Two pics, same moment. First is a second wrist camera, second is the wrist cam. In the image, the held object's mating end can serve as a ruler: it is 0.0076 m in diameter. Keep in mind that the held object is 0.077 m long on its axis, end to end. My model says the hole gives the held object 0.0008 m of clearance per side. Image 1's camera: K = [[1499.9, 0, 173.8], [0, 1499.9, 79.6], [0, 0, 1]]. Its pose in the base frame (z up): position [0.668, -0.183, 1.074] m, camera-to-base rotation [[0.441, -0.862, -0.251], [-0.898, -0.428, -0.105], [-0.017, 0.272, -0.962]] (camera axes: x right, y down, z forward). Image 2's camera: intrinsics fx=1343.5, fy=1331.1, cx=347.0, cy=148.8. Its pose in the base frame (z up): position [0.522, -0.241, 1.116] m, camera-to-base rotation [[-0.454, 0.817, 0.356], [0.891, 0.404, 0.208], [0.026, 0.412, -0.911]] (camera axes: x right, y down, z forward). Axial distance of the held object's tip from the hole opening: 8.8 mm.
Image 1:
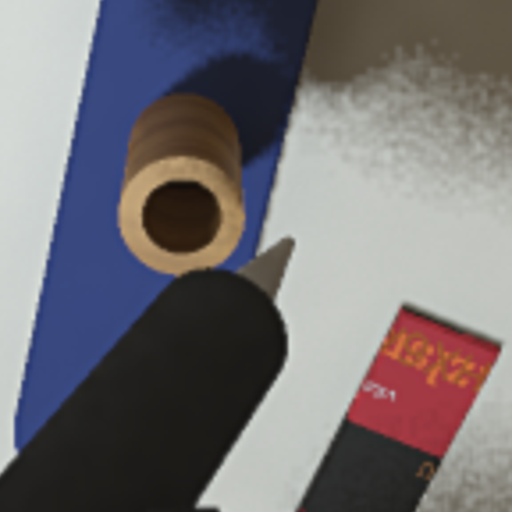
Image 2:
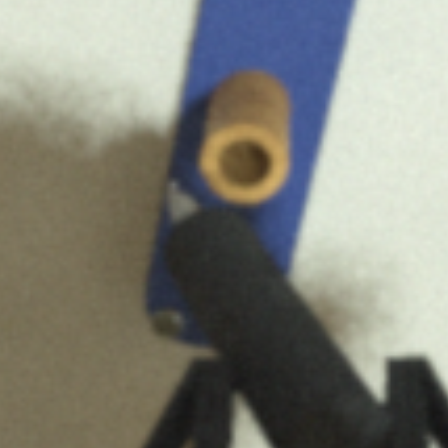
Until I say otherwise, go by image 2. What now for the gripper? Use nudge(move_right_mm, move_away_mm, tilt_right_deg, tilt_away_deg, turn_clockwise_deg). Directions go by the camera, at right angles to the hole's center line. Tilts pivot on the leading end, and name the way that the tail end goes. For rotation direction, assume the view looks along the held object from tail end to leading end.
nudge(11.4, -2.4, -19, 5, 0)
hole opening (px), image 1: [181, 216]
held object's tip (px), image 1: [288, 243]
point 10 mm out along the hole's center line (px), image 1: [180, 250]
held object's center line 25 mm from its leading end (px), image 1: [211, 344]
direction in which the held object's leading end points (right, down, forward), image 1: [0.36, -0.28, 0.89]
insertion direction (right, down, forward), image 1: [0.02, -0.27, 0.96]
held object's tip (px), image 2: [169, 189]
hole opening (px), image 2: [244, 163]
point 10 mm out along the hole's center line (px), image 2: [242, 190]
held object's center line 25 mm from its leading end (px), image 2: [213, 255]
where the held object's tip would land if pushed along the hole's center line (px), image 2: [174, 166]
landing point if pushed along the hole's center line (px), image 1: [283, 213]

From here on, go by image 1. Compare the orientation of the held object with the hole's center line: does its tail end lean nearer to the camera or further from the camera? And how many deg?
0.5 degrees further
